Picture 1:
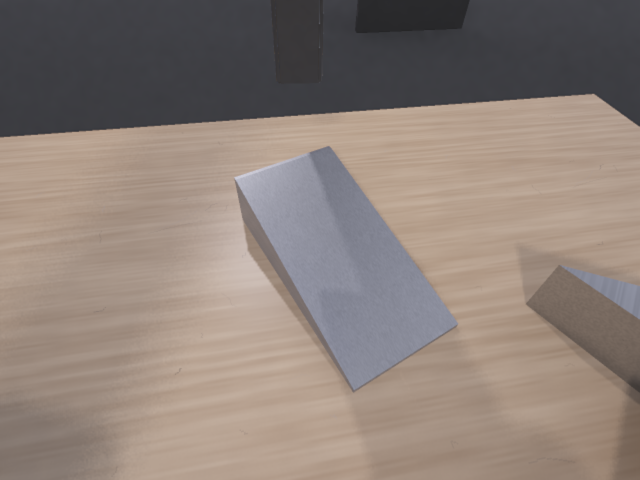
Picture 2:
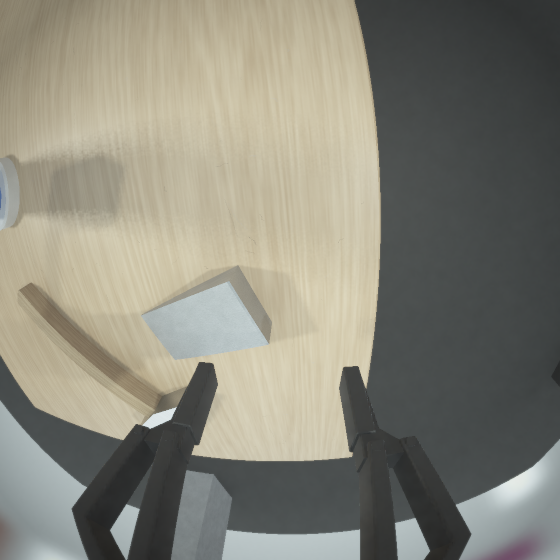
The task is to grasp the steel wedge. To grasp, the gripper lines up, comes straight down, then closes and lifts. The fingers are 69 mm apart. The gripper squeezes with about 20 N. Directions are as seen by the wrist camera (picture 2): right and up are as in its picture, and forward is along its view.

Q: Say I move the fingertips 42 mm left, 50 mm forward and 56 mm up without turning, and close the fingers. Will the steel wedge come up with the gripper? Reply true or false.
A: false
